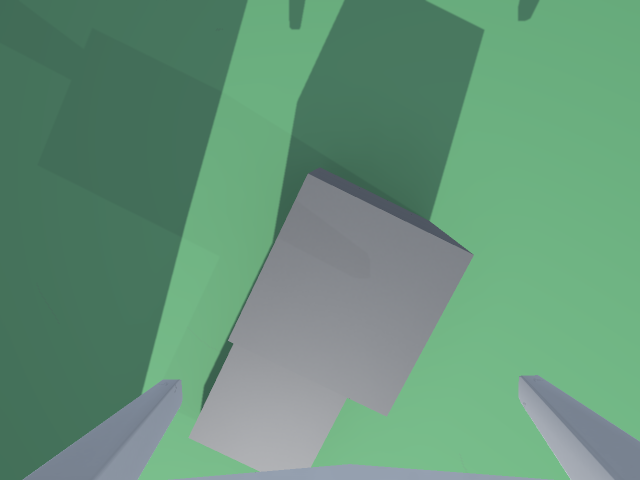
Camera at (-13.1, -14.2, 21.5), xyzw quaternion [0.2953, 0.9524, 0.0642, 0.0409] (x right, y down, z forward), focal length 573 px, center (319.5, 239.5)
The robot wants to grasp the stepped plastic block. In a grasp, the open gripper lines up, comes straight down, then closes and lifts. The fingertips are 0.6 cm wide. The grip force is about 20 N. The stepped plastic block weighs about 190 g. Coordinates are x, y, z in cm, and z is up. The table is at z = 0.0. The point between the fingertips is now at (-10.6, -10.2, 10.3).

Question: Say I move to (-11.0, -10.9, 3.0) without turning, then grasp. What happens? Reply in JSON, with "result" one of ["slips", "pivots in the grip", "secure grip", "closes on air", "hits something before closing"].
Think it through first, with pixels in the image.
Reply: Open fingertips: (239, 277) and (450, 273)
Their height above the table: 3.0 cm
Way in: clear.
The fingers overlap it by 4.3 cm from their tips.
Width at the pads: 5.5 cm
Once gripped, the pads press on it about 25° from head-on.
Weight: about 190 g
Center of mass: (330, 300), 0.9 cm horizontally from the middle of where it's gripped
The pads can hold that.
Answer: {"result": "secure grip"}
